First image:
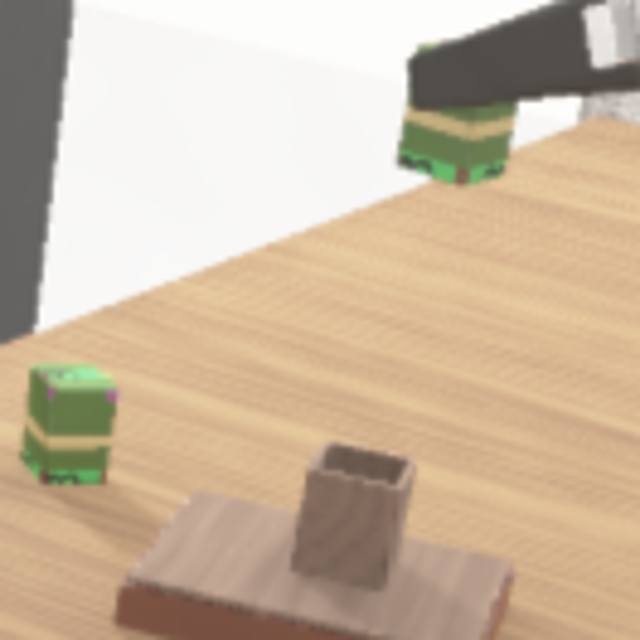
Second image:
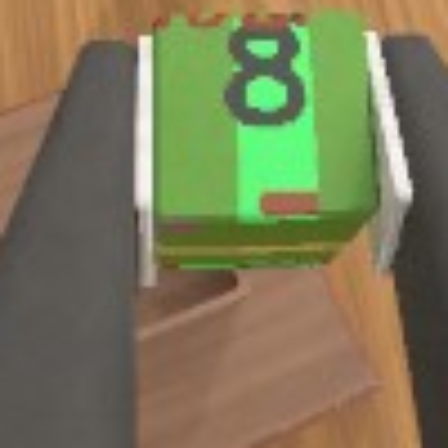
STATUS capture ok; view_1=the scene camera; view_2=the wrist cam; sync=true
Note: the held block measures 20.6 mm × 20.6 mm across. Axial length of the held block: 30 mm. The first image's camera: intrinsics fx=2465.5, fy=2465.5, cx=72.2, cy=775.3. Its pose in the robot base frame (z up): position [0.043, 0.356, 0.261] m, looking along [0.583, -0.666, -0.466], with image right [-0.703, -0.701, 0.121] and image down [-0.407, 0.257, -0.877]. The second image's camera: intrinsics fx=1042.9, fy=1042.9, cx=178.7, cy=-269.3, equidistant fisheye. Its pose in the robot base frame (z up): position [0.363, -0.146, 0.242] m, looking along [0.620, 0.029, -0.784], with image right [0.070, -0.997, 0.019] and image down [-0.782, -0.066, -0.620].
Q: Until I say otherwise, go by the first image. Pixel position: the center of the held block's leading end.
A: (449, 172)

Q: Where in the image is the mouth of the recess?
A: (363, 463)

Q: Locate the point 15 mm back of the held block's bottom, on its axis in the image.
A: (461, 111)

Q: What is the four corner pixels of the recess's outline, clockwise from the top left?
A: (331, 442), (411, 459), (396, 485), (314, 467)

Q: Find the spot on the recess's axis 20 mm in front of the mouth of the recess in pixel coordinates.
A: (377, 390)

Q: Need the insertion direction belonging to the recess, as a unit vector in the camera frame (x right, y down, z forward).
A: [-0.12, 0.88, 0.47]

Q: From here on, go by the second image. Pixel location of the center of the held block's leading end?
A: (243, 185)

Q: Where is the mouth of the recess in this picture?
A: (165, 259)

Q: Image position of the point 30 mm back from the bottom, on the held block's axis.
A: (264, 112)

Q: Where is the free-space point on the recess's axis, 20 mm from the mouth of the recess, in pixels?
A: (165, 240)

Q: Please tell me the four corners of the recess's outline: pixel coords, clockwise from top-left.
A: (89, 230), (194, 188), (241, 286), (134, 331)

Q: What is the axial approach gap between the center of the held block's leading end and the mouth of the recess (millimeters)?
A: 76.3 mm

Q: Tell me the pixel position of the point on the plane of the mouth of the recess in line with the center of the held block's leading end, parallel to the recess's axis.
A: (212, 276)

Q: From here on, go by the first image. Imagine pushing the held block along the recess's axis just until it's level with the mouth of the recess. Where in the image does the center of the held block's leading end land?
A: (393, 461)

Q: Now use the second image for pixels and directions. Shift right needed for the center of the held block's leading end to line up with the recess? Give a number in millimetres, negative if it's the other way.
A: -8.8

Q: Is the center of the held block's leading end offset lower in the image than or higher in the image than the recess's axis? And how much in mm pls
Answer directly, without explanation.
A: lower, 3.5 mm

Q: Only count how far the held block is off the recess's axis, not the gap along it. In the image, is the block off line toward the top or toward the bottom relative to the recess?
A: Toward the bottom

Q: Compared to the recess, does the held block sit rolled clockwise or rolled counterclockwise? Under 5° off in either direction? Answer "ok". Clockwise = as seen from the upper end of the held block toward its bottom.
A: clockwise

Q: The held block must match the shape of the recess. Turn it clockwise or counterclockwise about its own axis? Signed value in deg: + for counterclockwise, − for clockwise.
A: 23
